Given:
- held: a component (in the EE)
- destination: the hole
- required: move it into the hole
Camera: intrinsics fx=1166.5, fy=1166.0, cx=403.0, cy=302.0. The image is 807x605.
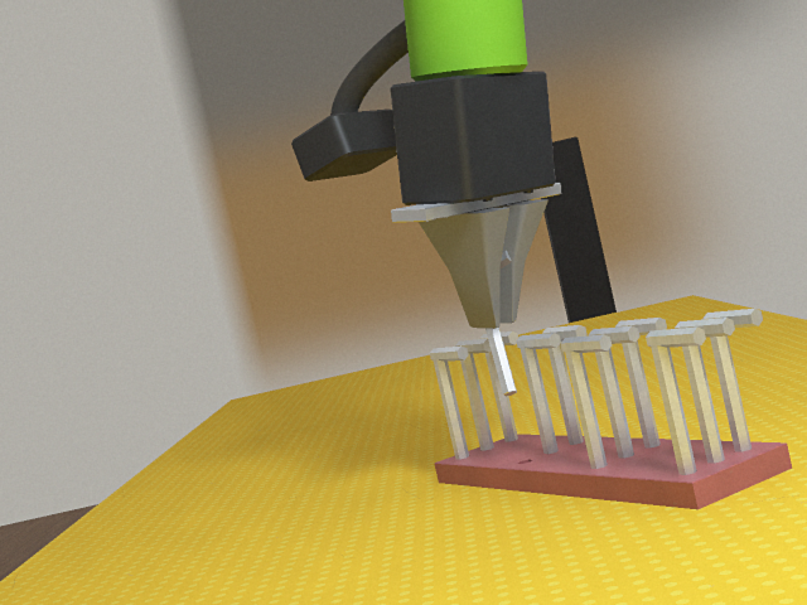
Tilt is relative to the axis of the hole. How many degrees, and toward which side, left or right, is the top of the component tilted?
2 degrees, left
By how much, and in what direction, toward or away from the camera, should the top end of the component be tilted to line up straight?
23° toward the camera
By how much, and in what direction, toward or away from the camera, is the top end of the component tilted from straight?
23° away from the camera
